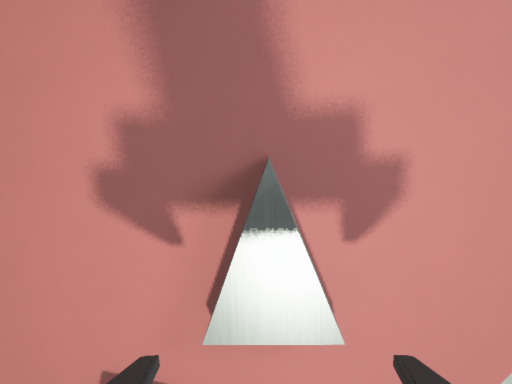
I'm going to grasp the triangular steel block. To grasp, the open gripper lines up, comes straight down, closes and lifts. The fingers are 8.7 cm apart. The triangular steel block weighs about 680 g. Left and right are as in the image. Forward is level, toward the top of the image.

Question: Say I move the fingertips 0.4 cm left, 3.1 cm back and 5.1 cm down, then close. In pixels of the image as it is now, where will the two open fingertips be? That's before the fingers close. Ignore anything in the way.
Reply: (189, 339) and (343, 338)

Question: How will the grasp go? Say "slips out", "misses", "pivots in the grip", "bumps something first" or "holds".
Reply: misses

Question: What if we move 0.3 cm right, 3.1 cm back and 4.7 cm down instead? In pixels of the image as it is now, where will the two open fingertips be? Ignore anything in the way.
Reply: (199, 343) and (358, 343)

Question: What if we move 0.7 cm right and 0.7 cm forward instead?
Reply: (177, 343) and (415, 342)
